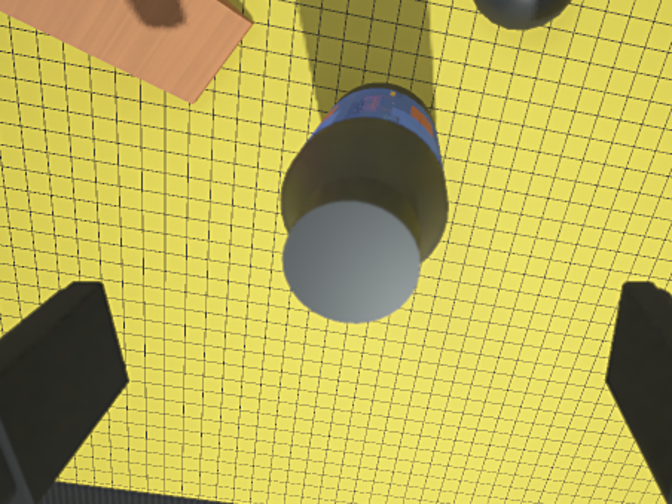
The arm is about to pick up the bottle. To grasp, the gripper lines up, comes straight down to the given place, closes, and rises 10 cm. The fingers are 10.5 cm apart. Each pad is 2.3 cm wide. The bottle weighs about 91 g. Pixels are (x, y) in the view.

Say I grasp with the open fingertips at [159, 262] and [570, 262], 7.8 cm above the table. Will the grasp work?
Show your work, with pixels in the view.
Way in: clear.
The fingers overlap it by 2.5 cm from their tips.
Width at the pads: 3.5 cm
Once gripped, the pads press on it about 30° from head-on.
Weight: about 91 g
Center of mass: [372, 176], 0.8 cm horizontally from the middle of where it's gripped
The pads can hold that.
Answer: Yes.
